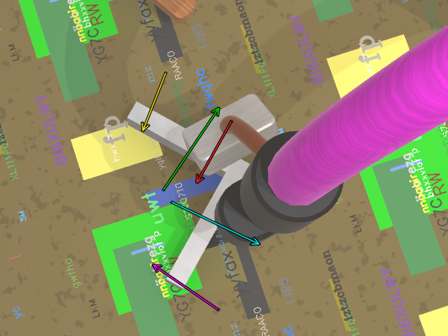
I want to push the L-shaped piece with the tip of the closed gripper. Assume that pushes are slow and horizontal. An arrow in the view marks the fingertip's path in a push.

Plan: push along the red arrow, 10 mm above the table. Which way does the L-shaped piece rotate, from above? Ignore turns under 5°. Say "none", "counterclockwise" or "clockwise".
none
